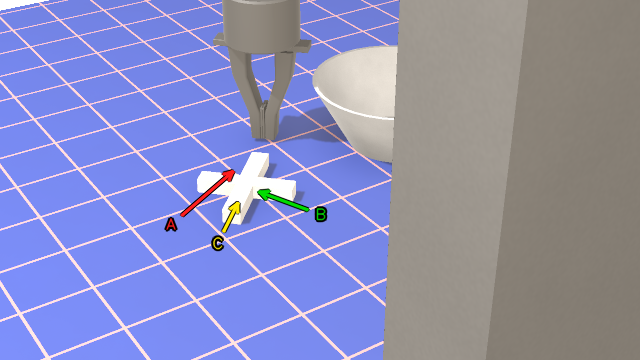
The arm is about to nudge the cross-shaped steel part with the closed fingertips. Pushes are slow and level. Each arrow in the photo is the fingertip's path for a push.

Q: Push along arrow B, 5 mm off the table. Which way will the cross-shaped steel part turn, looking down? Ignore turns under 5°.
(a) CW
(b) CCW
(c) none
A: b

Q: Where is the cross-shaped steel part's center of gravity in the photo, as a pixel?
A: (246, 186)
